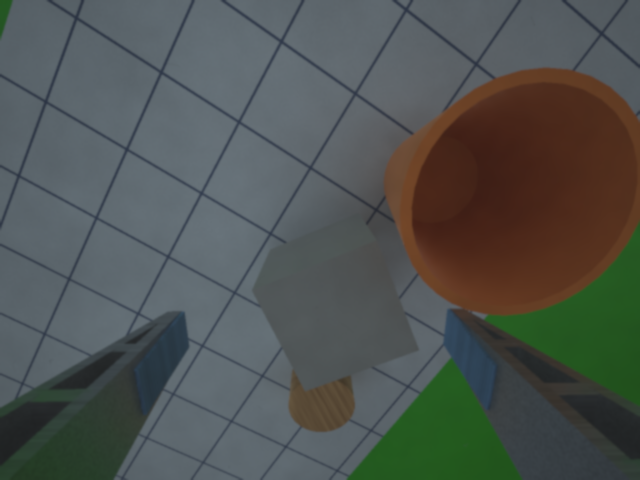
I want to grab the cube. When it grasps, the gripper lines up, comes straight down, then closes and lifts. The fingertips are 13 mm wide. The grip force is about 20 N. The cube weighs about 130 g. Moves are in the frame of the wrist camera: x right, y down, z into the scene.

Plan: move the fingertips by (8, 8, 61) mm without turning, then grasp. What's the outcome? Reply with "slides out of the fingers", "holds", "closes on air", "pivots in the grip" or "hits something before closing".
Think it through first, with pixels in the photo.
Open fingertips: (251, 310) and (413, 309)
Their height above the table: 20 mm
Way in: clear.
The fingers overlap it by 33 mm from their tips.
Width at the pads: 58 mm
Once gripped, the pads press on it about 10° from head-on.
Weight: about 130 g
Center of mass: (334, 293), 15 mm horizontally from the middle of where it's gripped
The pads can hold that.
Answer: holds
